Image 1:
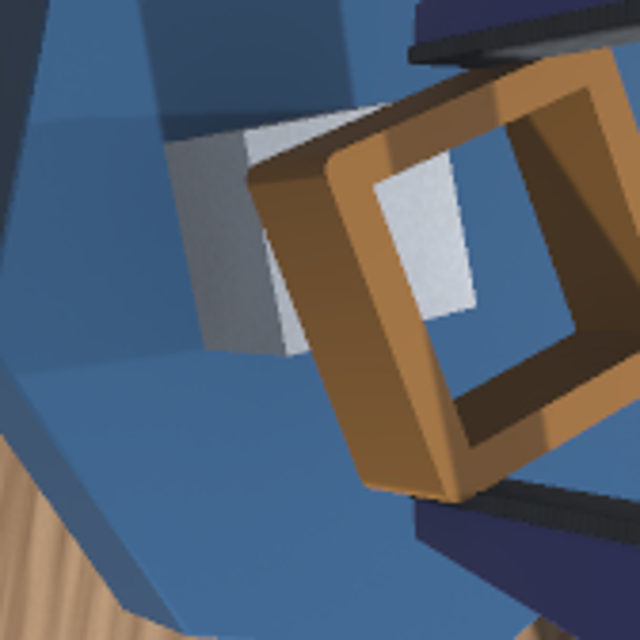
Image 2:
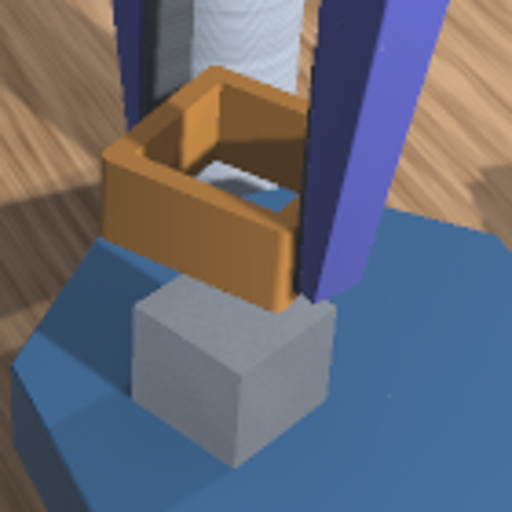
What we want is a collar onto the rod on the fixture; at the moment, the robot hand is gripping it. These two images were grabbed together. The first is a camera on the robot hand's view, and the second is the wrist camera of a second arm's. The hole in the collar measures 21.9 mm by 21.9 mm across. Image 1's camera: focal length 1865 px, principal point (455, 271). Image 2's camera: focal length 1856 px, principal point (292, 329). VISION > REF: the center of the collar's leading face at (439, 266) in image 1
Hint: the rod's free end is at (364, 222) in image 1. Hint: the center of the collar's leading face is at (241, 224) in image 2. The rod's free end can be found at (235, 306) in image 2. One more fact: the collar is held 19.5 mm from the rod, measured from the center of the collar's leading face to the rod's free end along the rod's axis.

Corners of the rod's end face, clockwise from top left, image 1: (243, 131), (437, 94), (476, 306), (287, 356)
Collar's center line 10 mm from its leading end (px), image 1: (507, 264)
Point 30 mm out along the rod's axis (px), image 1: (541, 213)
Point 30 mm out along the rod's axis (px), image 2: (247, 139)
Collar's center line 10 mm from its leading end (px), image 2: (246, 164)
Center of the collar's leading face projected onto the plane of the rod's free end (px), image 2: (234, 330)
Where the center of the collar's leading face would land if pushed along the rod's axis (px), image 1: (332, 266)

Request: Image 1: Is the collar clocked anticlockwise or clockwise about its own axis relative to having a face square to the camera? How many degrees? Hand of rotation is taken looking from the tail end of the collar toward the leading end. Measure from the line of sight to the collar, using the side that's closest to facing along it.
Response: 21.6 degrees anticlockwise

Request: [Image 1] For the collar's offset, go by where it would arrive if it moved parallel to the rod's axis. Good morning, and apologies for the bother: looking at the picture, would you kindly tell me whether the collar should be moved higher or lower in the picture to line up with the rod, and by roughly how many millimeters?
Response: Higher, by 4.1 mm

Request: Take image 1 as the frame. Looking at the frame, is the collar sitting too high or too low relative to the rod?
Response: Too low

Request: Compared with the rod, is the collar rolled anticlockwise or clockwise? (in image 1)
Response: Anticlockwise

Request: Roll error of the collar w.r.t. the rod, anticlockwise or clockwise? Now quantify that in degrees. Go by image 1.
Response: 11.0 degrees anticlockwise

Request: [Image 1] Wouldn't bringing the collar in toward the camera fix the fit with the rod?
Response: No

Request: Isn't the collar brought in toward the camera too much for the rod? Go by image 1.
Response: Yes

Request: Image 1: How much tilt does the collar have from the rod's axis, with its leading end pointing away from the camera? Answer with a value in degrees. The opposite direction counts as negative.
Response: -1.7

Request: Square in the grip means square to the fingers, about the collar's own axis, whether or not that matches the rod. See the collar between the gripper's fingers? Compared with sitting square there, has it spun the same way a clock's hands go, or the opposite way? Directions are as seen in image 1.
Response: It has spun the opposite way to a clock's hands, by 23.1°.

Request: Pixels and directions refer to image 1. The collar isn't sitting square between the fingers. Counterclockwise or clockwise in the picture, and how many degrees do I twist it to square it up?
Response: Clockwise, 23.1°

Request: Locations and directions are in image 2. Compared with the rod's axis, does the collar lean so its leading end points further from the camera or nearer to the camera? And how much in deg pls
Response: 1.6 degrees nearer
